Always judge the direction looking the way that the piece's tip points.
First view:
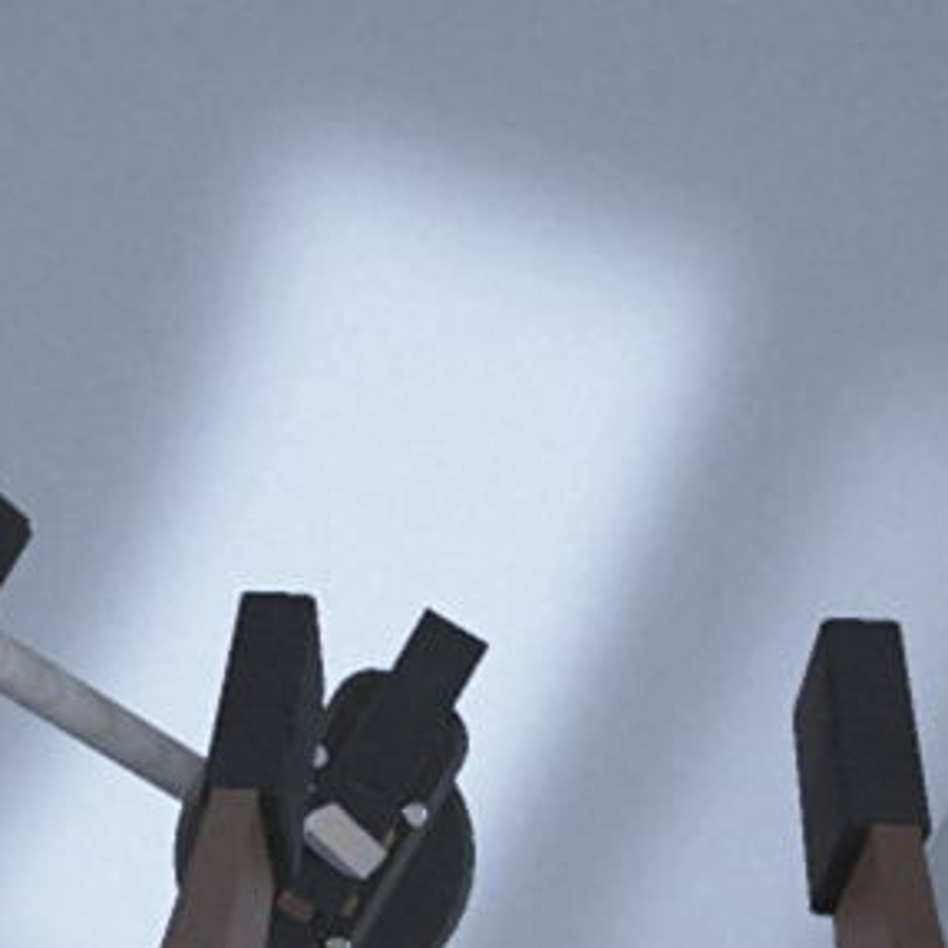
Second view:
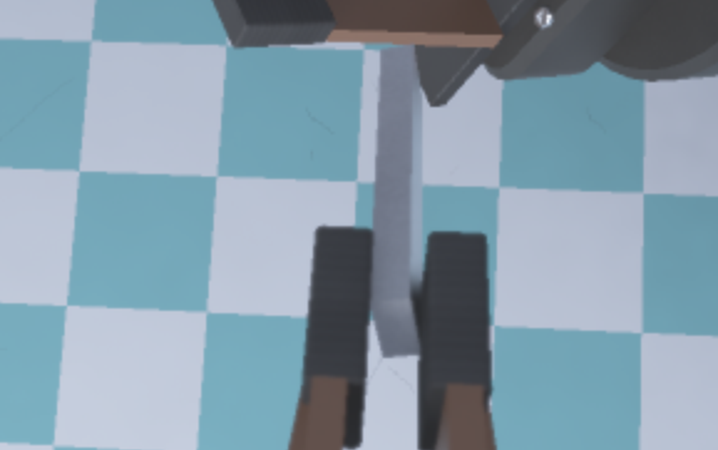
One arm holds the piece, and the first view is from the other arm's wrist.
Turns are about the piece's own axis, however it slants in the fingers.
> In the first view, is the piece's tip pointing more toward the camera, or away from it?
Toward

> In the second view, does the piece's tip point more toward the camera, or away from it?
Away

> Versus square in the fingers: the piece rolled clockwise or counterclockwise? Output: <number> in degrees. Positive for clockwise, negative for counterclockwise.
-13
